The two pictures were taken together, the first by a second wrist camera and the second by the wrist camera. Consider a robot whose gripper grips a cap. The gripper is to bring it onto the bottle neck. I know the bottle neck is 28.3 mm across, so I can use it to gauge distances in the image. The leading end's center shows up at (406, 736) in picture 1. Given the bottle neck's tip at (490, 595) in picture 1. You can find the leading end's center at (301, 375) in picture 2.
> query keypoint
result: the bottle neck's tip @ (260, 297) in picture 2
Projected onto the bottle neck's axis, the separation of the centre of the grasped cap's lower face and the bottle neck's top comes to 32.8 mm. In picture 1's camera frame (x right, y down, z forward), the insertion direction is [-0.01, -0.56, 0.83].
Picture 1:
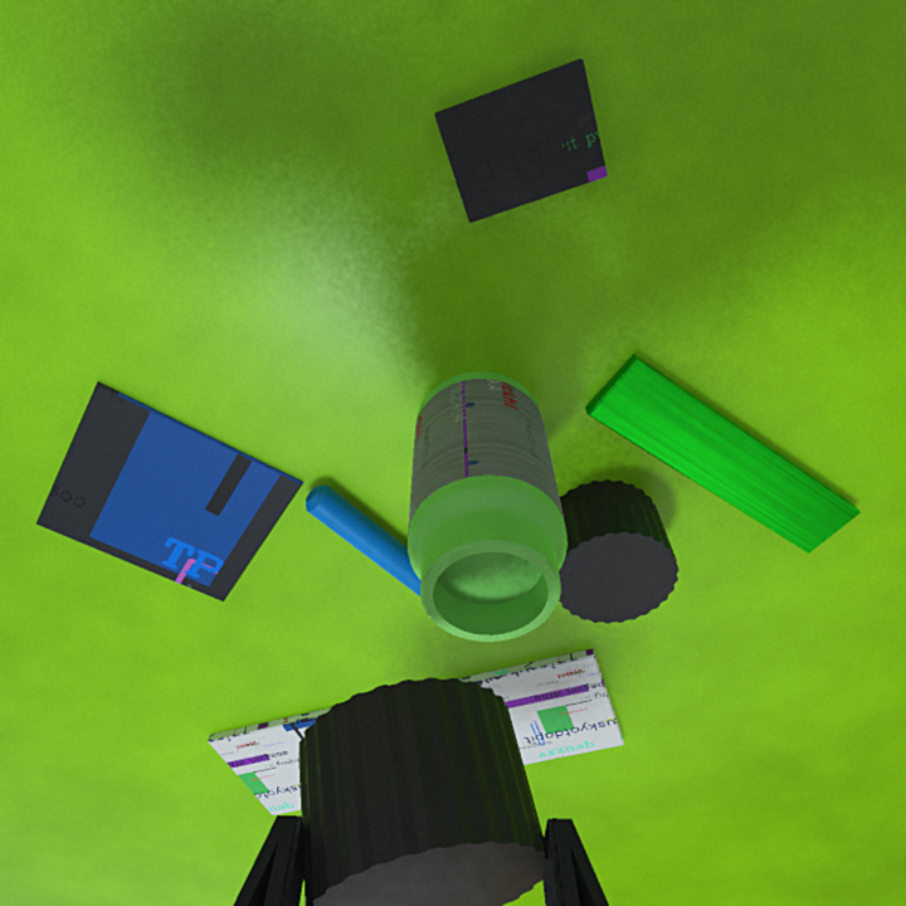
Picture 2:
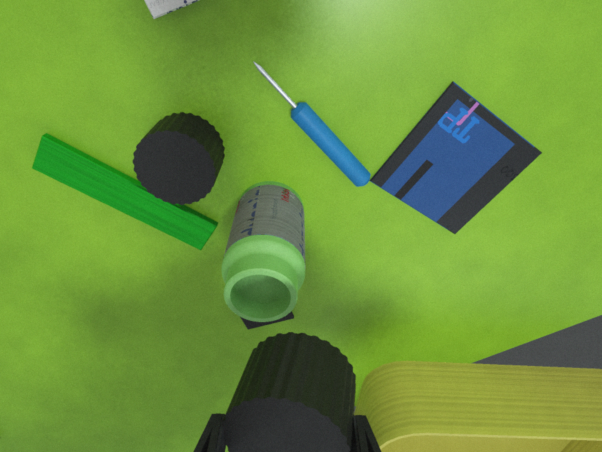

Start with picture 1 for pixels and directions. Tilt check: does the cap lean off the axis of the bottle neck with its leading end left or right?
Left
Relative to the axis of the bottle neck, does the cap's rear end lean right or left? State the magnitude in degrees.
11° right
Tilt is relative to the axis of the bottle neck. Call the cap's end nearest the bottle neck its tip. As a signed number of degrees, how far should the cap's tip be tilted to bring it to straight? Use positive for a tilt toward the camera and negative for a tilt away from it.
-9°
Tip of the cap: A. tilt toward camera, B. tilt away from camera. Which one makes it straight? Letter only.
B
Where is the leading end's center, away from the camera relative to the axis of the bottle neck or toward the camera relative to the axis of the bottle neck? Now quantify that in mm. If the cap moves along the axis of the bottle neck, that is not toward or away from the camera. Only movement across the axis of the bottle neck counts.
1.4 mm toward
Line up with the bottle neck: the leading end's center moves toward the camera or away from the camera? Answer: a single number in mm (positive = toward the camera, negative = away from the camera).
-1.4
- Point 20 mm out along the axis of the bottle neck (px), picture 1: (496, 676)
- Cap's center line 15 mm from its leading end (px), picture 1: (421, 832)
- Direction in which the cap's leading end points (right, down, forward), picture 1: [-0.20, -0.66, 0.72]
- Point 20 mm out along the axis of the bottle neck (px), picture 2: (255, 339)
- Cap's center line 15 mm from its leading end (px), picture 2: (290, 417)
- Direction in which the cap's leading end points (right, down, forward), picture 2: [0.18, -0.42, 0.89]
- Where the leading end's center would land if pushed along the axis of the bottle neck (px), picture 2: (300, 299)
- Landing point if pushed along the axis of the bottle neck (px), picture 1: (413, 591)
